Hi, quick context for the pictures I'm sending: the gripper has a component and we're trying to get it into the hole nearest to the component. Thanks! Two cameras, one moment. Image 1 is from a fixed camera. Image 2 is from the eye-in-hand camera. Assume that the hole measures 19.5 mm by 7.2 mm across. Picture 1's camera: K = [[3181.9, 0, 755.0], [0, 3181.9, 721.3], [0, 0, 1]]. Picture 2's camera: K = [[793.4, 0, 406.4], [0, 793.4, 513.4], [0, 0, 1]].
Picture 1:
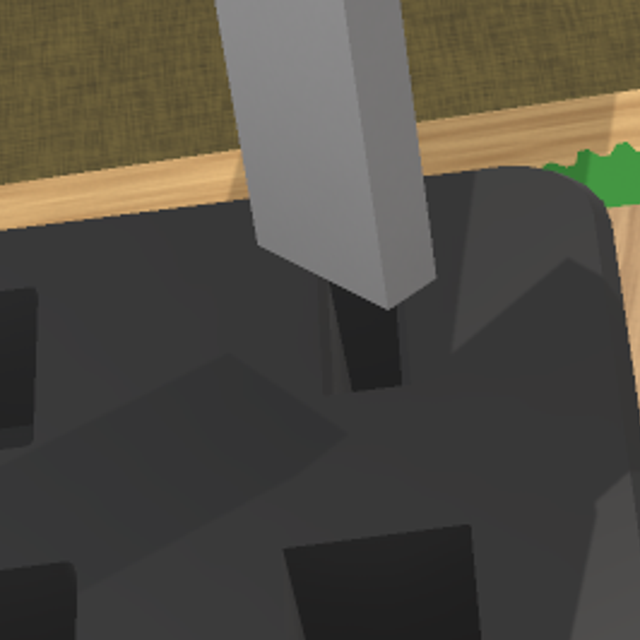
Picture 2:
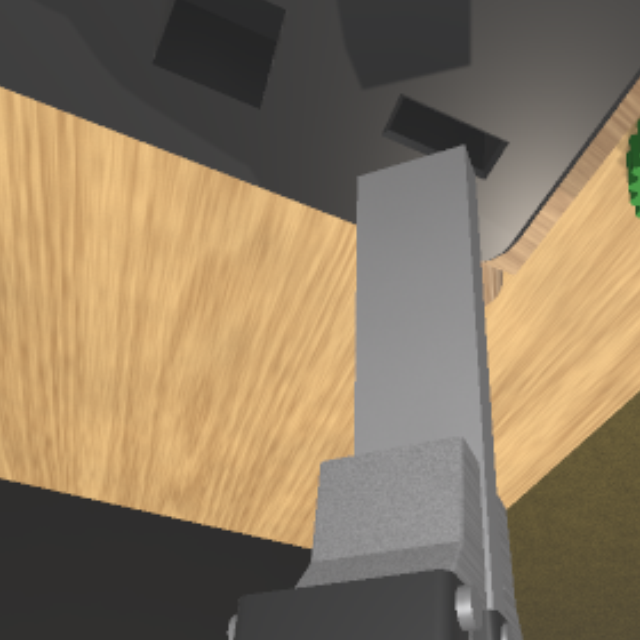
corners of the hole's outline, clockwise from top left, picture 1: (325, 266), (391, 257), (401, 379), (332, 388)
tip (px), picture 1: (347, 265)

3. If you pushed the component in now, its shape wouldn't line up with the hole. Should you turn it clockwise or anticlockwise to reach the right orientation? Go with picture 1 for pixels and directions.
Turn it clockwise.
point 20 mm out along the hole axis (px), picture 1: (332, 175)
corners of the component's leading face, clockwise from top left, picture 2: (361, 175), (462, 145), (471, 171), (374, 199)

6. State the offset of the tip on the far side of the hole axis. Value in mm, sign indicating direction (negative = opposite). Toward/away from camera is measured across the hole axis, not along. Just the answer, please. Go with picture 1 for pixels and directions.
-4.8

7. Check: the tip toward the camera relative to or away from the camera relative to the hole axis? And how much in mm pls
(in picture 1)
4.8 mm toward
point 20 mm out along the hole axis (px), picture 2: (438, 216)
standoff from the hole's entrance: 12.0 mm
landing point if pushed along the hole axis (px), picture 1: (364, 352)

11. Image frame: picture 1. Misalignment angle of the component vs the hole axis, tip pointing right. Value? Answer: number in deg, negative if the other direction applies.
-2

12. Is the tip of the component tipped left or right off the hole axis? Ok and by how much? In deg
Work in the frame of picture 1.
2 degrees left
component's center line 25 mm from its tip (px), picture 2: (419, 290)
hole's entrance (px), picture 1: (362, 321)

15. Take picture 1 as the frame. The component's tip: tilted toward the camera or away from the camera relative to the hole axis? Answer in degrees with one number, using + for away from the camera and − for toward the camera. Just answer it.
-6

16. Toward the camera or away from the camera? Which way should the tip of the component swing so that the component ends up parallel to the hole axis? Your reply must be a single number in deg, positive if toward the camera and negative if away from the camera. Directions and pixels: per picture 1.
-6
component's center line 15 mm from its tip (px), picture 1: (327, 140)
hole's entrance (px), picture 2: (445, 138)
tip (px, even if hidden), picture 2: (416, 173)
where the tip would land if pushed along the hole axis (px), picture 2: (421, 128)
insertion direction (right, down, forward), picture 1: [0.06, 0.65, 0.76]
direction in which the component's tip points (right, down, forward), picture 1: [0.04, 0.73, 0.68]

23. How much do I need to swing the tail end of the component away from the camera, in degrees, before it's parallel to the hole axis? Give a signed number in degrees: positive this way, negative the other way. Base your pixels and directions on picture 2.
-4

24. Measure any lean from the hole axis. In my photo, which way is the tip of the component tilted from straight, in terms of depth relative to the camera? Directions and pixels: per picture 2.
Toward the camera
